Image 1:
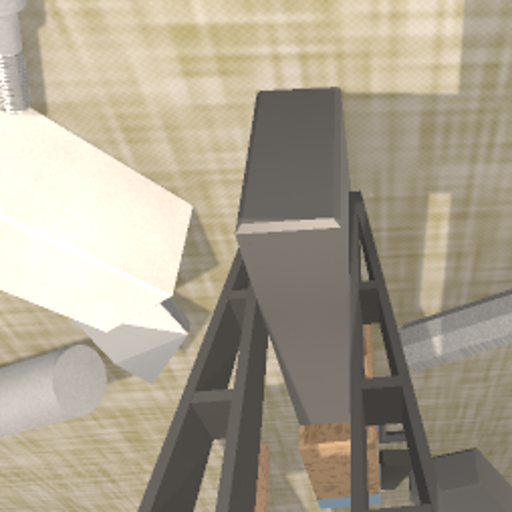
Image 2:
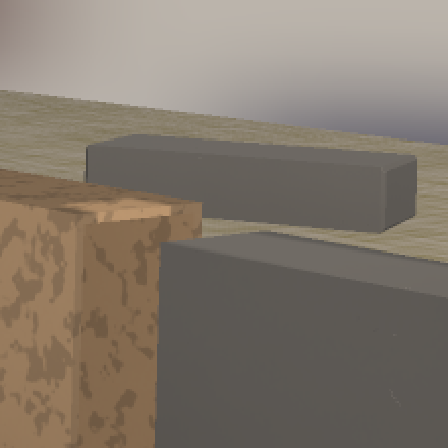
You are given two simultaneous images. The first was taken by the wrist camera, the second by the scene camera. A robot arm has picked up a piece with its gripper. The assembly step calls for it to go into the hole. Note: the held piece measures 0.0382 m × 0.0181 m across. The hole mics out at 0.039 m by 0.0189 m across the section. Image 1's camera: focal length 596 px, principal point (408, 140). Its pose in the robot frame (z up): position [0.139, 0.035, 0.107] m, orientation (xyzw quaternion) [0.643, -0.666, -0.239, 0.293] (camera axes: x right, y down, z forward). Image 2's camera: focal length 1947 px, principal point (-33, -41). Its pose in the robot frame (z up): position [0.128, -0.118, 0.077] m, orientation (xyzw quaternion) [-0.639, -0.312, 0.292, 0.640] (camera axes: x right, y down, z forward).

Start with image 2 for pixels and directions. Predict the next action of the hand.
It's lined up and straight, so slide it straight in.
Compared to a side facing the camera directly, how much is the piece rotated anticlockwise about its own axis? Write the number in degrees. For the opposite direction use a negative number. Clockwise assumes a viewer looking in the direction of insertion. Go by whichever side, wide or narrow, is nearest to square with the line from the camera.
+18
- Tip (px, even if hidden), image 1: (333, 358)
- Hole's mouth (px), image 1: (336, 375)
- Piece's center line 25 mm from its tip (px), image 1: (325, 314)
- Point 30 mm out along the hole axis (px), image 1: (327, 326)
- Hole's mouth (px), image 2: (136, 377)
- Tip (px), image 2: (202, 396)
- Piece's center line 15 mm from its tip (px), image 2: (300, 422)
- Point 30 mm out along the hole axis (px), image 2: (326, 428)
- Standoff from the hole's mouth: 0.0112 m
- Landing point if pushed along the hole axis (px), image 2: (136, 378)
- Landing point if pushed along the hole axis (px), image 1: (337, 374)
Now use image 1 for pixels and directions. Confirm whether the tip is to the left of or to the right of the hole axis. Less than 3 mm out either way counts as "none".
none
